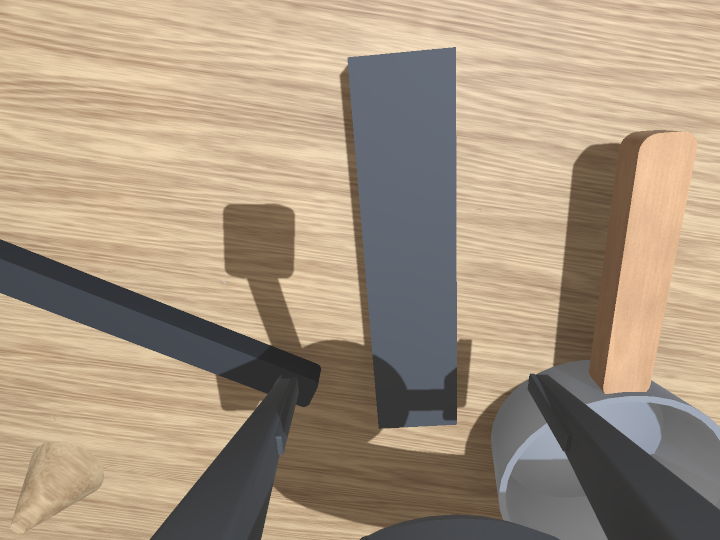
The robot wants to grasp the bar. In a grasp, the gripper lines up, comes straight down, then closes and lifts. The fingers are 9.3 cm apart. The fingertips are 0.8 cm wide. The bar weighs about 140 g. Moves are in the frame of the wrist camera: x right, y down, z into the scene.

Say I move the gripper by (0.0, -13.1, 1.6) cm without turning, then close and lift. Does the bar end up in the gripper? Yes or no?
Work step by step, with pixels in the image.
Open fingertips: (303, 81) and (513, 74)
Their height above the table: 0.4 cm
Way in: clear.
The fingers overlap it by 1.5 cm from their tips.
Width at the pads: 4.3 cm
Once gripped, the pads press on it head-on.
Weight: about 140 g
Center of mass: (409, 262), 8.5 cm horizontally from the middle of where it's gripped
The pads can hold that.
Answer: Yes

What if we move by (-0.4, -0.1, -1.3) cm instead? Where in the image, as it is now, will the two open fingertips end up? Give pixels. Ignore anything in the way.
(281, 392) and (529, 388)

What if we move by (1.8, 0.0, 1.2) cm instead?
(343, 376) and (558, 373)
